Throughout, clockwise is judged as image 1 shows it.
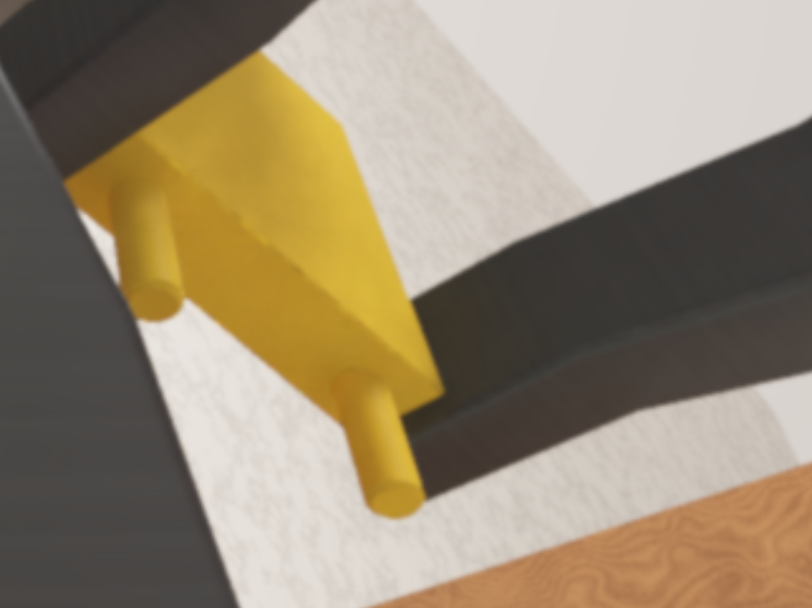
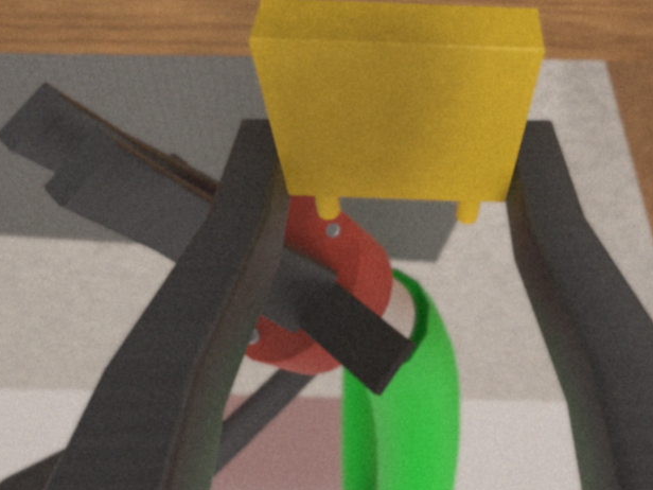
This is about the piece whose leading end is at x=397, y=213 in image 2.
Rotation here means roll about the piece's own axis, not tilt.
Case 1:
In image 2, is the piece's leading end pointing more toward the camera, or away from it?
Away
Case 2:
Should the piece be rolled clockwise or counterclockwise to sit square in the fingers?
Clockwise
